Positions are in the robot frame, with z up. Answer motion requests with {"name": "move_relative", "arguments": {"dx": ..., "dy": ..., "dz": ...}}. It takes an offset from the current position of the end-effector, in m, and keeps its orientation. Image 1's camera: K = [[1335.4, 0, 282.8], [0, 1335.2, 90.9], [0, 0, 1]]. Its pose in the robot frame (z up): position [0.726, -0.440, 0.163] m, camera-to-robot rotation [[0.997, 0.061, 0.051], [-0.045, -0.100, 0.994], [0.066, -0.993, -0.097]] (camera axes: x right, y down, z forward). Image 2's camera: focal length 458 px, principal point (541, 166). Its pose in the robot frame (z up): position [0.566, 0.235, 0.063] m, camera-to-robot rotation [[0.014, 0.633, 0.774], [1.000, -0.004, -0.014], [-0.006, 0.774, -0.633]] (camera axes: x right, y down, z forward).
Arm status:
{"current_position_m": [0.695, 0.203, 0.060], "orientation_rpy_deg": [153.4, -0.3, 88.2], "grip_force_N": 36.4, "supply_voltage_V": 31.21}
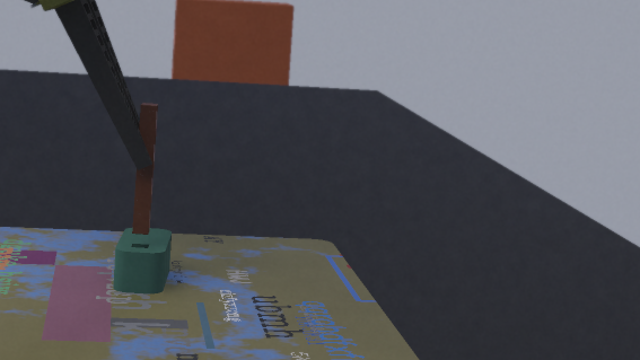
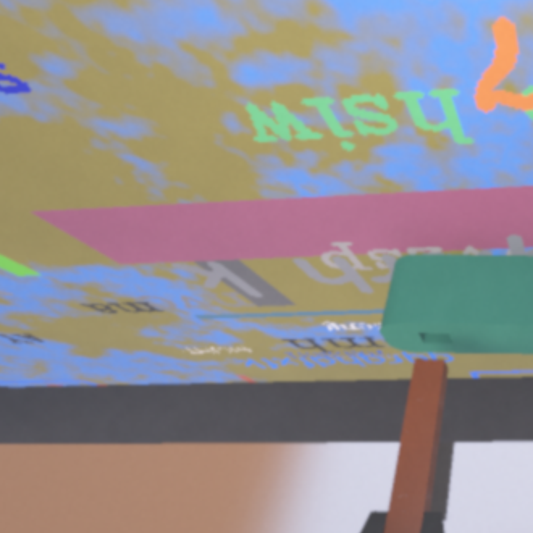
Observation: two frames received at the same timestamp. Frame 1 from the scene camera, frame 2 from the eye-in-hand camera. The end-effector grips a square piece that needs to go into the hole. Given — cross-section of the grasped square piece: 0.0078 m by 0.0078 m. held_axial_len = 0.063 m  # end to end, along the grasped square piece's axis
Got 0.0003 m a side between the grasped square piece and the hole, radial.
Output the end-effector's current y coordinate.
0.203 m
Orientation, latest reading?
[153.4, -0.3, 88.2]
